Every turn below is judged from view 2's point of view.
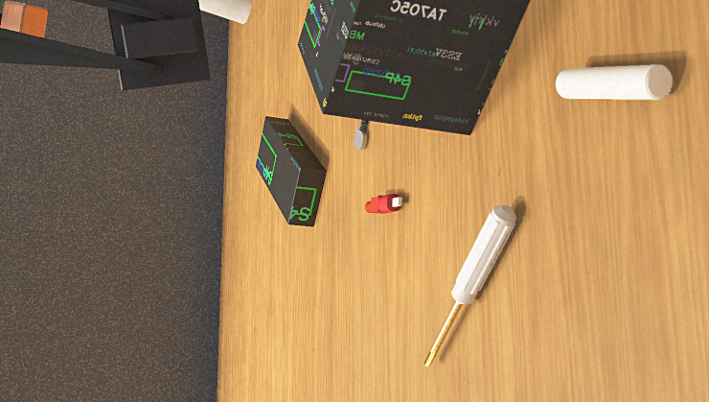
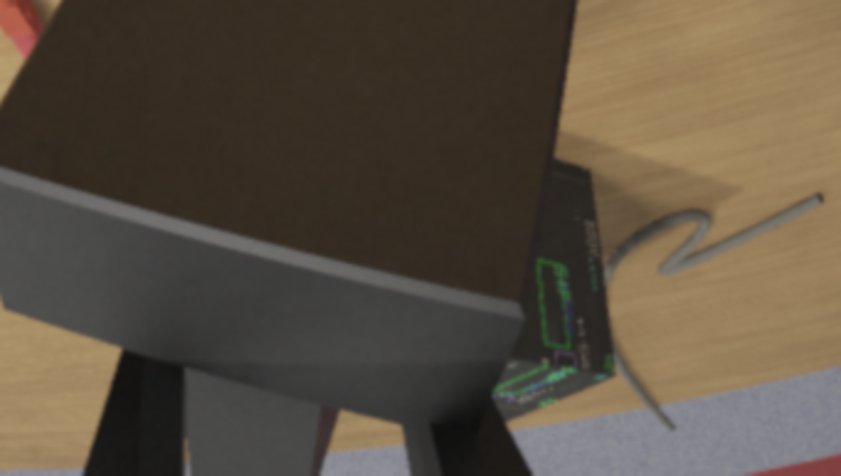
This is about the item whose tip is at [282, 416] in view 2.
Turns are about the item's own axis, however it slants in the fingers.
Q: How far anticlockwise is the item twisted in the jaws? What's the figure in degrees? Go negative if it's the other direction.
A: -20
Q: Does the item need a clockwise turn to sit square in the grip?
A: no
